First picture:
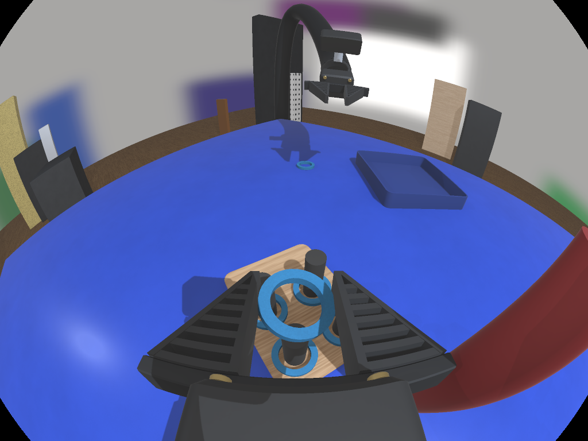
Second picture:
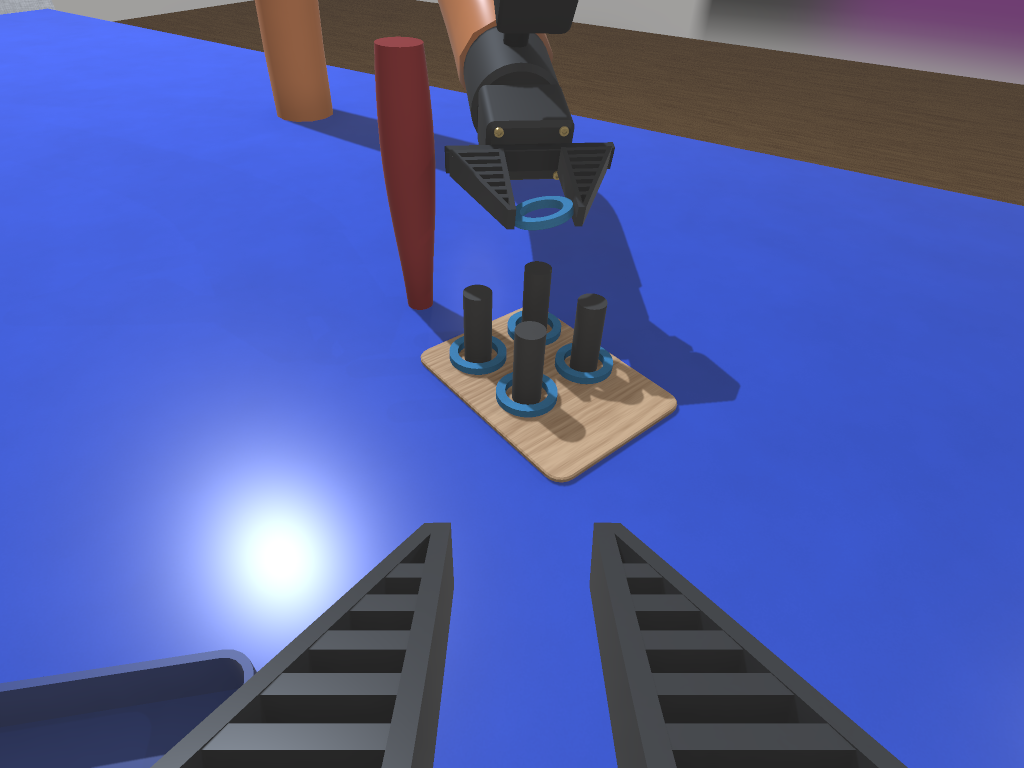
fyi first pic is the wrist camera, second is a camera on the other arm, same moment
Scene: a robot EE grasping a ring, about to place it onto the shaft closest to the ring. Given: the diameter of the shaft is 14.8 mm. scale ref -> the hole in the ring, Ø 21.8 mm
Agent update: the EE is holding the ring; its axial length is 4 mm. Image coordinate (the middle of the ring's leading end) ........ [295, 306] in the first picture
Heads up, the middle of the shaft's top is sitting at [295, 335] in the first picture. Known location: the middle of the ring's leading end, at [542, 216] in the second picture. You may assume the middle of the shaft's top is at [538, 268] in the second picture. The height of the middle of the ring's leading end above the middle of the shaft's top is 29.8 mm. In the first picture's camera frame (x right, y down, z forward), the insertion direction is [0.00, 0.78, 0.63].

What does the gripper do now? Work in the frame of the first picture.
Tilt the ring's rear end 11.2° left and 4.3° away from the camera, pivoting on its lower end. Then push it straight on.
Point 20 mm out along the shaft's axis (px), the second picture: [540, 233]
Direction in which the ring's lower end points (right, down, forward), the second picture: [0.17, 0.78, 0.61]
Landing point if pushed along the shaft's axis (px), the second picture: [539, 269]
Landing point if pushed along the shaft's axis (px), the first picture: [295, 332]
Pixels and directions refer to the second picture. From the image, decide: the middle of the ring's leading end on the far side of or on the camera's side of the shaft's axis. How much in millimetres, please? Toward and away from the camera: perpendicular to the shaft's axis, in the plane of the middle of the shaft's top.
2 mm to the camera's side
